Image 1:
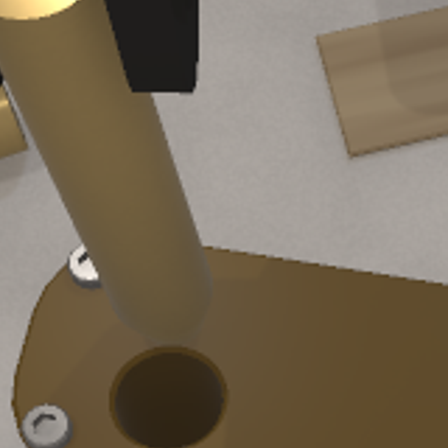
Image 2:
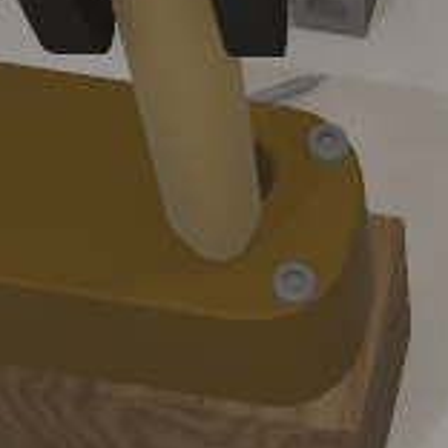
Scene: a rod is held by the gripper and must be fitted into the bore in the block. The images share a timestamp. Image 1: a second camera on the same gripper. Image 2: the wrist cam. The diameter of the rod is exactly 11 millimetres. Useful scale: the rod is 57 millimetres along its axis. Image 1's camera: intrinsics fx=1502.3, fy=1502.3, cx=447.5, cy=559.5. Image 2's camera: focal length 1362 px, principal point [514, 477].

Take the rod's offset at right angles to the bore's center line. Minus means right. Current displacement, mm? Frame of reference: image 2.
3.0 mm
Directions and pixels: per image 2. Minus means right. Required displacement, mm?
-3.0 mm
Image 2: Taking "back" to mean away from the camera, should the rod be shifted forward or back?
back
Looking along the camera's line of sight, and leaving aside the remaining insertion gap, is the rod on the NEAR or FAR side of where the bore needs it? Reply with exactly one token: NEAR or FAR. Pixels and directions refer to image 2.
NEAR
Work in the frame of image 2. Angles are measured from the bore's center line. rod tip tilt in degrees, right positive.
-3
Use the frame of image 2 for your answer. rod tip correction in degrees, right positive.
3
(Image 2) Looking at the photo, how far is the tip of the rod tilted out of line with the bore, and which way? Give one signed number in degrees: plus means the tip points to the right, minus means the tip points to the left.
-3°
